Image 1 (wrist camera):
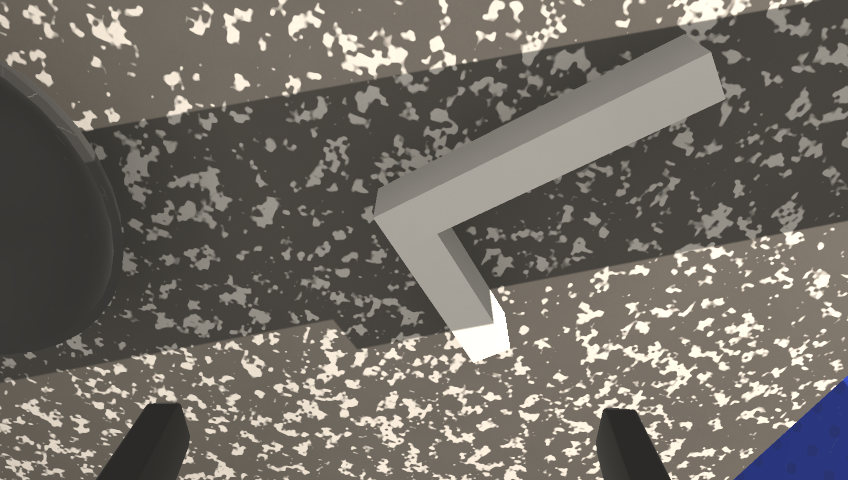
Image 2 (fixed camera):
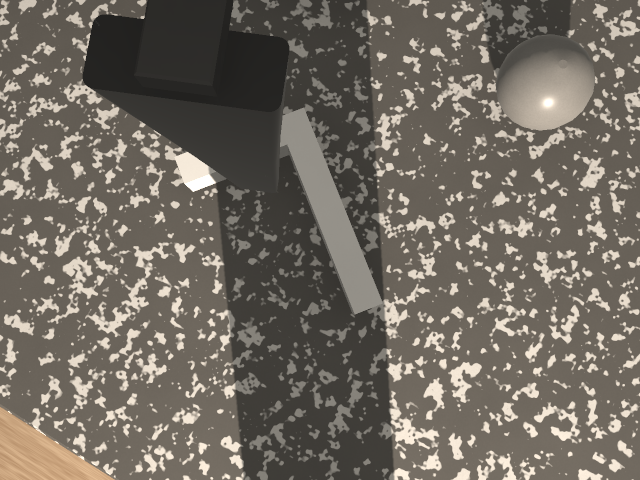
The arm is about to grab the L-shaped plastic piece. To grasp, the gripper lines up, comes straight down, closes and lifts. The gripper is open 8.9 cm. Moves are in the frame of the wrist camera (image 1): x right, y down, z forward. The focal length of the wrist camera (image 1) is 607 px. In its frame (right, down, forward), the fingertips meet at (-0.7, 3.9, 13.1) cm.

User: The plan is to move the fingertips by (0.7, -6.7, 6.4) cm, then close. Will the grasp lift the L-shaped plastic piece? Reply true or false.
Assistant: false

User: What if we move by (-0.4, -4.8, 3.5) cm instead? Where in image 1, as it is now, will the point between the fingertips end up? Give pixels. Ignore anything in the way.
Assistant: (382, 208)
